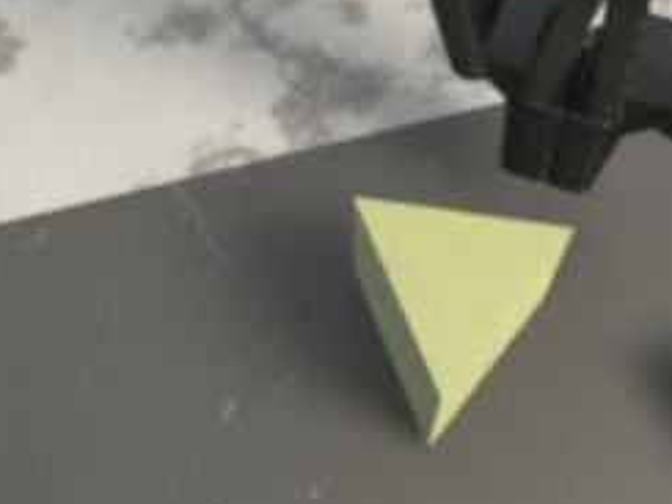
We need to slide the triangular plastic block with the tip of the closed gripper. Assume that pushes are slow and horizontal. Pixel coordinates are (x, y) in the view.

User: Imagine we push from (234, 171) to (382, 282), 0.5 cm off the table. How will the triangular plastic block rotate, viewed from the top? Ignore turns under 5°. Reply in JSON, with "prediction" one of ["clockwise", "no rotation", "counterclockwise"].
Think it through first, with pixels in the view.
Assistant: In the view, it goes mostly right.
The center of mass is at (448, 305). Projected to the push's height, it's at (443, 327).
The push's line passes through the center of mass.
Pushing right, through the center of mass, slides it with almost no turn.
Answer: {"prediction": "no rotation"}
